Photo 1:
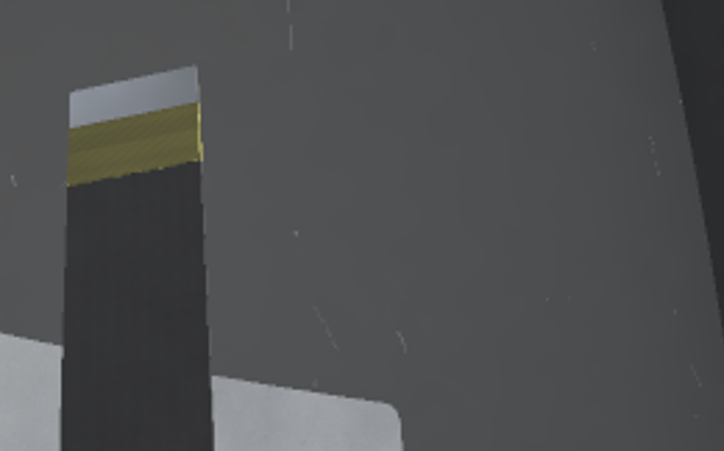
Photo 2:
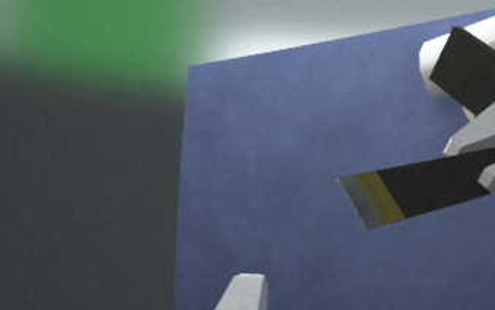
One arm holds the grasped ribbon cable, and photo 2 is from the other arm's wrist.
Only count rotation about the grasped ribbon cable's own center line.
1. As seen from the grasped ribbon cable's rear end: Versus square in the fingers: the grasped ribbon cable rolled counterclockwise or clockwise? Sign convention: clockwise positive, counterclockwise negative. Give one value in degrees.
-18
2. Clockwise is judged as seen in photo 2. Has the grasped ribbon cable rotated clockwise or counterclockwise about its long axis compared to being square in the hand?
clockwise
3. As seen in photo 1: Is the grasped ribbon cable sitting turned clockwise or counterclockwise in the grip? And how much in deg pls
counterclockwise, 18°
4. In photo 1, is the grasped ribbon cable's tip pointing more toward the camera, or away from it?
away
